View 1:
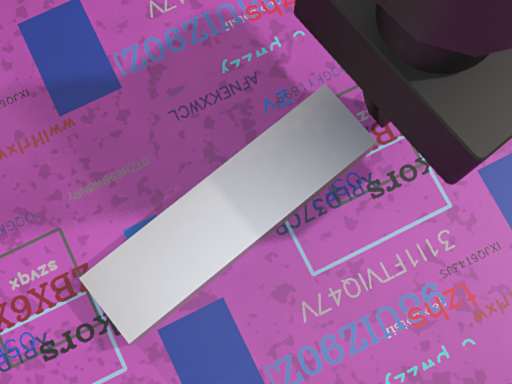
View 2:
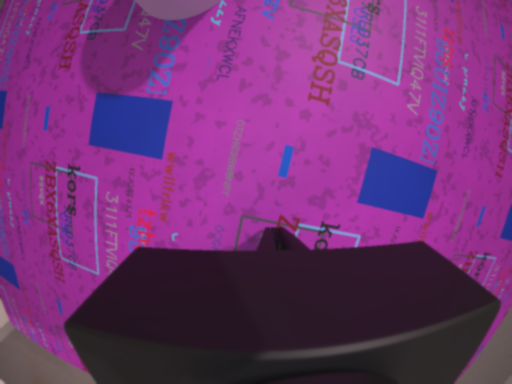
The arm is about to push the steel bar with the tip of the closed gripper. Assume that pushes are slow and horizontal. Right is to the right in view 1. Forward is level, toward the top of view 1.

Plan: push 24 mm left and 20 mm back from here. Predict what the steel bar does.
It slides along with almost no turn.
